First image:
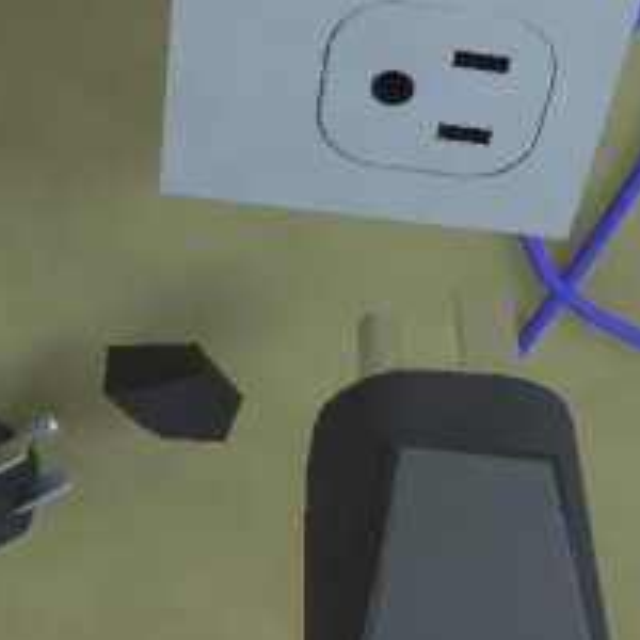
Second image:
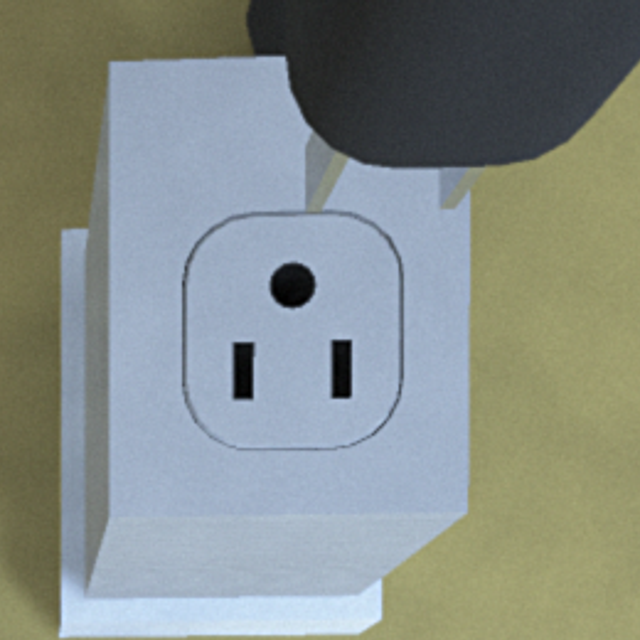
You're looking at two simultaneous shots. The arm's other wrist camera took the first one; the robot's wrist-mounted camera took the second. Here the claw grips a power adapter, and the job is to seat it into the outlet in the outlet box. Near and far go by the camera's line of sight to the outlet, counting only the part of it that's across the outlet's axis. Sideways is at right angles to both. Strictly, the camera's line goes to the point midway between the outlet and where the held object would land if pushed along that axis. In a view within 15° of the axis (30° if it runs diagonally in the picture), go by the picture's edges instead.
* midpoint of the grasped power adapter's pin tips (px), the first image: [428, 326]
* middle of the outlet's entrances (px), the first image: [435, 94]
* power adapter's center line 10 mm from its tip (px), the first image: [433, 393]
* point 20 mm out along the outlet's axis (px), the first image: [437, 191]
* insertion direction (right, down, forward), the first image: [-0.07, -0.67, 0.74]
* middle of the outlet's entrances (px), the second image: [292, 330]
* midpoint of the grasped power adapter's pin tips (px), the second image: [380, 124]
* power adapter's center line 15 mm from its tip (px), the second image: [436, 20]
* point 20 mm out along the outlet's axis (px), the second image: [334, 252]
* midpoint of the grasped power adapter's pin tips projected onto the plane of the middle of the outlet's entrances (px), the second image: [279, 322]
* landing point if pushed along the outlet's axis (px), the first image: [425, 102]
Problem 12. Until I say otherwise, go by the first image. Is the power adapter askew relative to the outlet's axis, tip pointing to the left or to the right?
left
